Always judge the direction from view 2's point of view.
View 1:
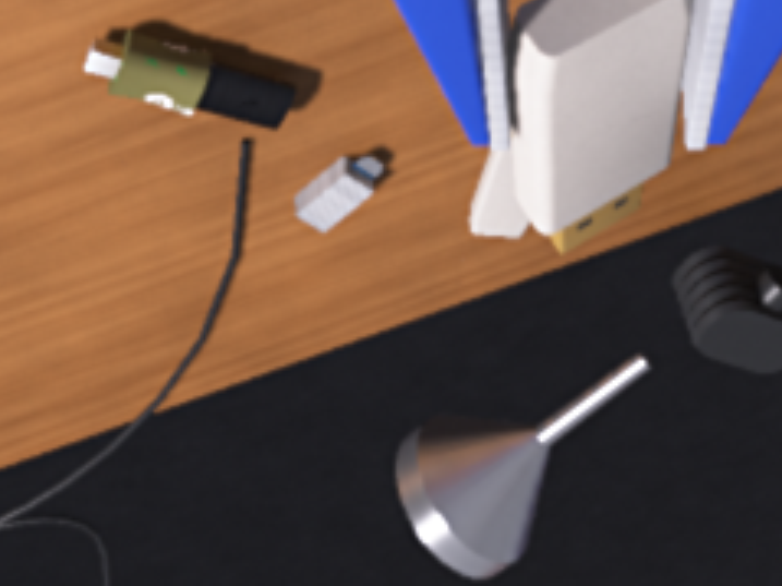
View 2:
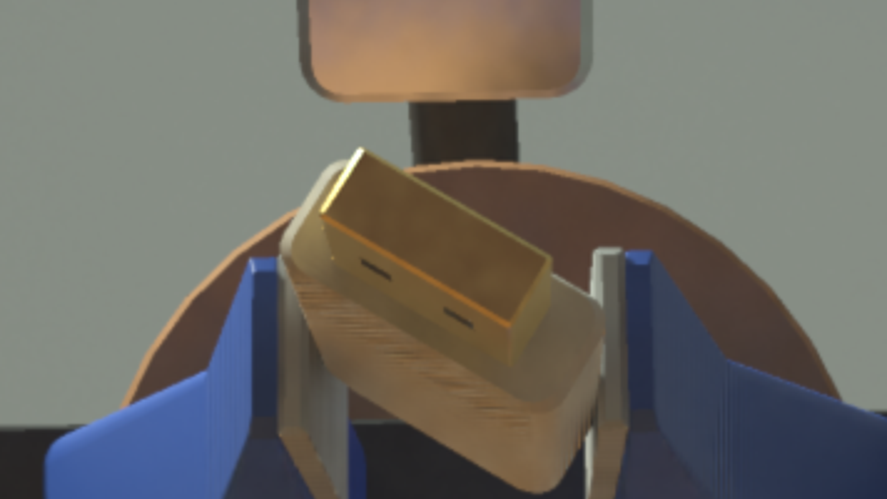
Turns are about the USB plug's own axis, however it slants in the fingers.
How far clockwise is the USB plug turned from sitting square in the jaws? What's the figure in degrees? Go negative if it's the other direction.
31.8
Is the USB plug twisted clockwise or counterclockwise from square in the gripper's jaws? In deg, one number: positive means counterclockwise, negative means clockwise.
-31.8
